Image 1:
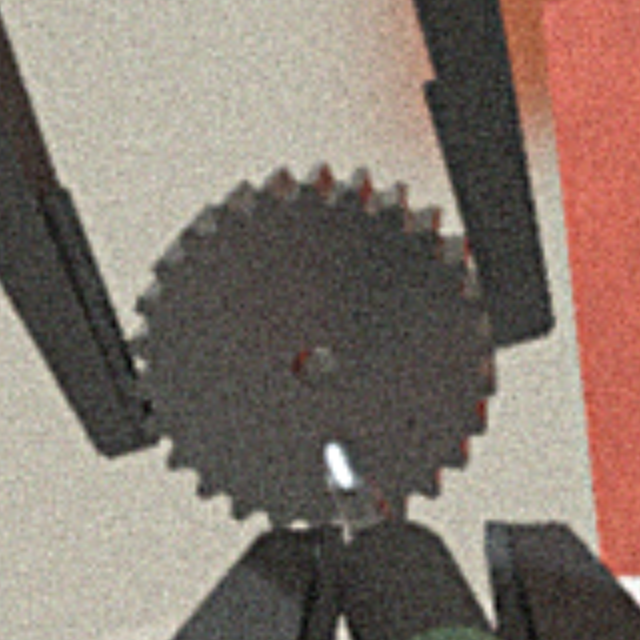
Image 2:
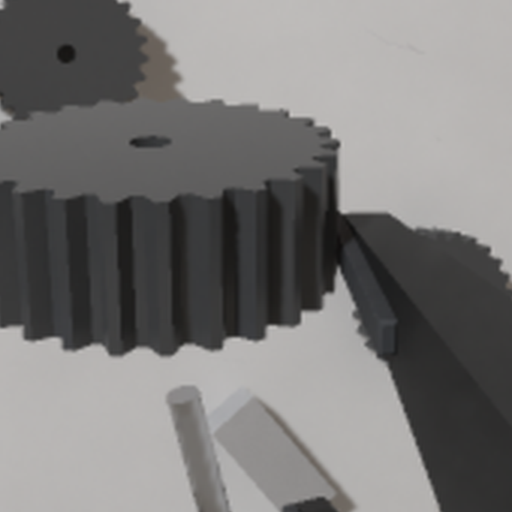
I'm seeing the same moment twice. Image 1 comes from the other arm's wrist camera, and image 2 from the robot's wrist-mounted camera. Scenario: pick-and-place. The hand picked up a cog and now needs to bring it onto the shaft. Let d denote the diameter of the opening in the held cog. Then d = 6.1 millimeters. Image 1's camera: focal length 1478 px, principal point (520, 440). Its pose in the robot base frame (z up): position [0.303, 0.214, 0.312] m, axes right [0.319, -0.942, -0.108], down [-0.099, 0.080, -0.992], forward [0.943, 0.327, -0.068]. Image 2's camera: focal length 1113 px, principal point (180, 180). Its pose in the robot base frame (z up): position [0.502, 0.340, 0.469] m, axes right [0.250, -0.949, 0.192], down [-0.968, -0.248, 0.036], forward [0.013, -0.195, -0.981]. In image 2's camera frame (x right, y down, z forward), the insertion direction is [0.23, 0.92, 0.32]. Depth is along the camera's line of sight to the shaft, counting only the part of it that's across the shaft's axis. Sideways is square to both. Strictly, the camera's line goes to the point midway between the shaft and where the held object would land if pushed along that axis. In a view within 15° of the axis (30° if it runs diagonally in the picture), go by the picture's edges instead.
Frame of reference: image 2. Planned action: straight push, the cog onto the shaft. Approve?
No. Swing the cog's tail end 12 deg left, pivoting on its leading end. Shift the cog 1 mm left and 6 mm to the far side. Then guide it straight on.
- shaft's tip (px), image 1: (341, 458)
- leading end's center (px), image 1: (314, 368)
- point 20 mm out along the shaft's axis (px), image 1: (322, 417)
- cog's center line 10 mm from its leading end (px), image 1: (320, 349)
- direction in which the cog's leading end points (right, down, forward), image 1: [0.04, 0.32, -0.95]
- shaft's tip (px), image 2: (182, 394)
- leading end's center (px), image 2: (154, 274)
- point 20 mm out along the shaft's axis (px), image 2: (151, 280)
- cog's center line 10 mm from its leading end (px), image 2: (152, 209)
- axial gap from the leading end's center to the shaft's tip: 23 mm
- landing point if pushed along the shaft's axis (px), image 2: (191, 412)
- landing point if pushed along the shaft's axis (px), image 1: (335, 411)
